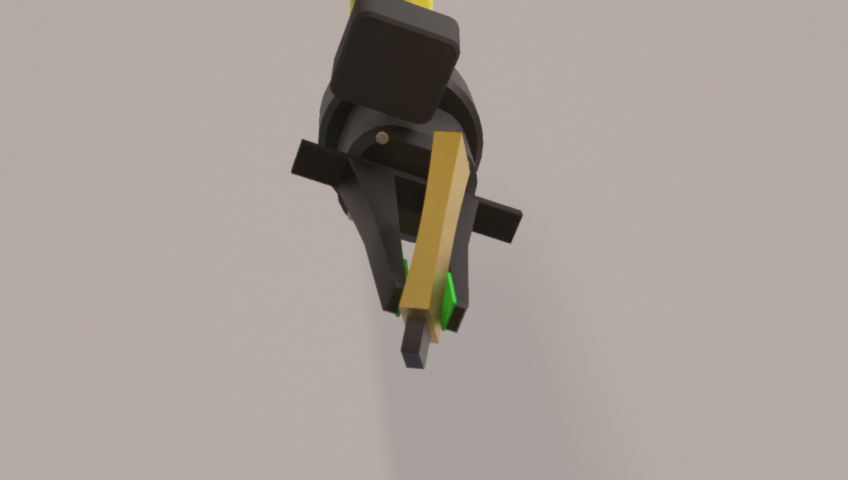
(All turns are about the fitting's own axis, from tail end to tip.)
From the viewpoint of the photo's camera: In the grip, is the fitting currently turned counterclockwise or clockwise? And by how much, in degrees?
counterclockwise, 27°

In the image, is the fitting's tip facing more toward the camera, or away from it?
toward

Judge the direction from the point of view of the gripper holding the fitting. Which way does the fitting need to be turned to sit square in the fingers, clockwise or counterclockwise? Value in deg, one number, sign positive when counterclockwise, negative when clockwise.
+27

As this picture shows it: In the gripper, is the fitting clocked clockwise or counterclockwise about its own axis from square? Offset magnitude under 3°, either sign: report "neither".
counterclockwise
